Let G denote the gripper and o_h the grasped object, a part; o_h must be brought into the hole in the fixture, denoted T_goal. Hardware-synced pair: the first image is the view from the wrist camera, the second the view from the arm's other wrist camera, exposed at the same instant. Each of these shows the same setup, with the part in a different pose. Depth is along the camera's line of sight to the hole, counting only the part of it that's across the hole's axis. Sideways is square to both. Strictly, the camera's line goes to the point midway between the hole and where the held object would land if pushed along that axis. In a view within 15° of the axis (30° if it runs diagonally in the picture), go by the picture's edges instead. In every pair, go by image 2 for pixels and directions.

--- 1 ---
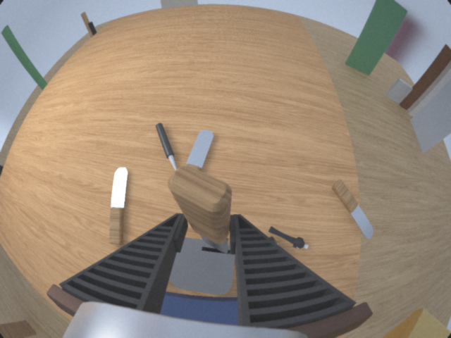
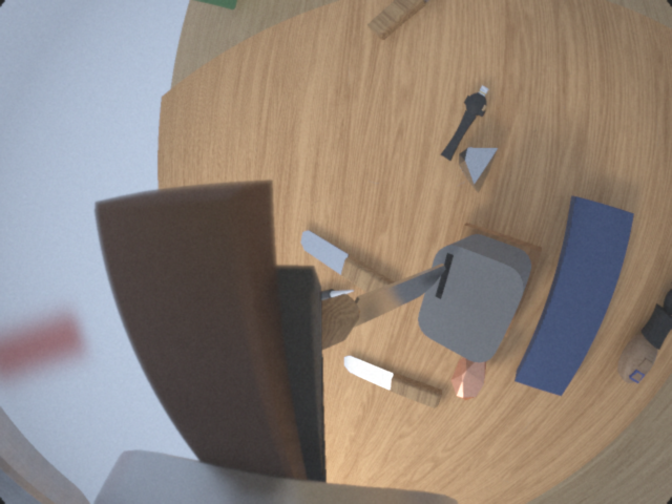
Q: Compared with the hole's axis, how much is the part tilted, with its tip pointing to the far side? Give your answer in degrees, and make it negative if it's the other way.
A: -6

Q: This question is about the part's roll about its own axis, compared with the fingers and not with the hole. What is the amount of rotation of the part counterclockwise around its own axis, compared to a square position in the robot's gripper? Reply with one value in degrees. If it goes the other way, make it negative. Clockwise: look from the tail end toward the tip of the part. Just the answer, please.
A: -28

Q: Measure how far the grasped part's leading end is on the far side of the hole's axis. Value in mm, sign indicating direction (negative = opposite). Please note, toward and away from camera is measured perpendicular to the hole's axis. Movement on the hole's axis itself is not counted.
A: 1.4

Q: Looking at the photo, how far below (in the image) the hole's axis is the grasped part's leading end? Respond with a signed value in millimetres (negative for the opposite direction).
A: -1.5

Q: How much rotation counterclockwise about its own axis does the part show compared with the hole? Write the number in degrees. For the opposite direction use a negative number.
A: -22
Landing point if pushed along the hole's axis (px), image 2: (441, 275)
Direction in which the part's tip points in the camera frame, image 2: [0.81, -0.17, 0.56]

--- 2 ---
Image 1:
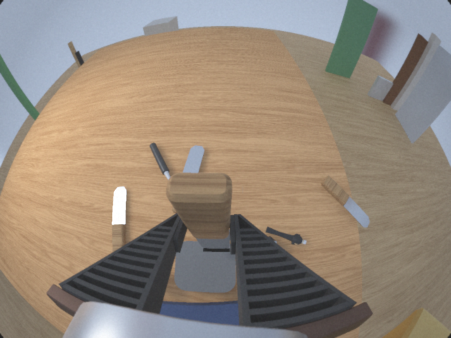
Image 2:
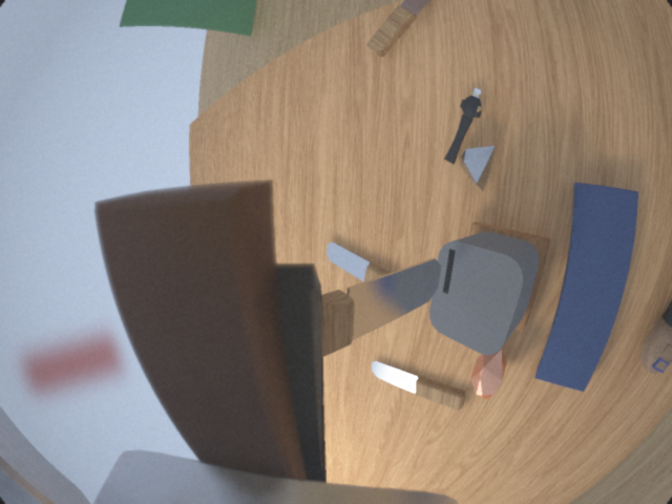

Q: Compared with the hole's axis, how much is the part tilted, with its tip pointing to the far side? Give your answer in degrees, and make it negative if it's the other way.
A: 0

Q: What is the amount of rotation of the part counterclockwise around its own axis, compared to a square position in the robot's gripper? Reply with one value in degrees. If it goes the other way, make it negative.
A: 0

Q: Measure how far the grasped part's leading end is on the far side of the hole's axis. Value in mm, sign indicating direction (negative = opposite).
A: 0.0

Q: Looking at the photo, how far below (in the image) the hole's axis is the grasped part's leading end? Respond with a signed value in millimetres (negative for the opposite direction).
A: 0.0

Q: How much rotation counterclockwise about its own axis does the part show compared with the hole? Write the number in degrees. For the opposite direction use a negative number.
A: 0
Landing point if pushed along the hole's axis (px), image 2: (449, 272)
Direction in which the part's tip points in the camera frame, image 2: [0.81, -0.17, 0.56]
